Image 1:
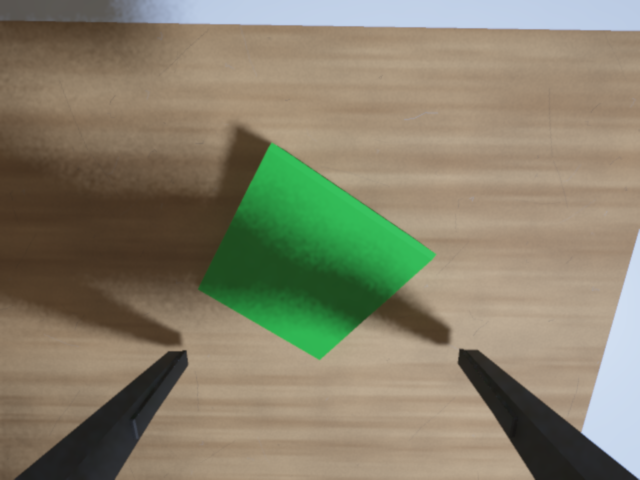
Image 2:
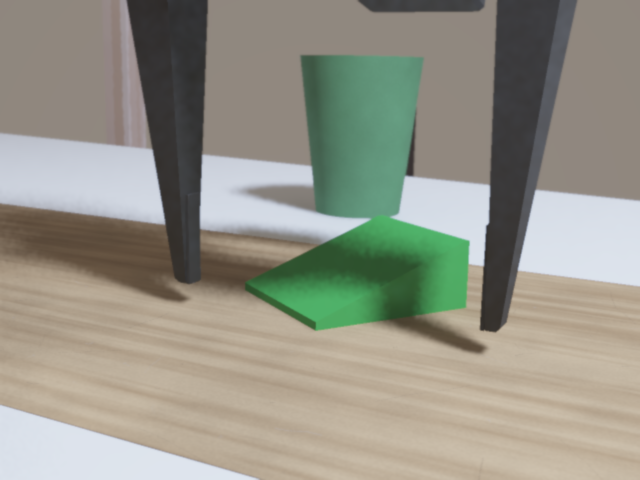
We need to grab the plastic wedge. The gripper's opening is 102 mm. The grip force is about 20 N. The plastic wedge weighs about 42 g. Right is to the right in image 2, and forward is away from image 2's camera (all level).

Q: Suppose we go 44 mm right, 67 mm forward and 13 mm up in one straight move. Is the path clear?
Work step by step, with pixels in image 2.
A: Path of the gripper's tip: [327, 303] to [438, 225]
Height above the table: 8 mm to 21 mm
Nothing is in the way.
Answer: Yes.
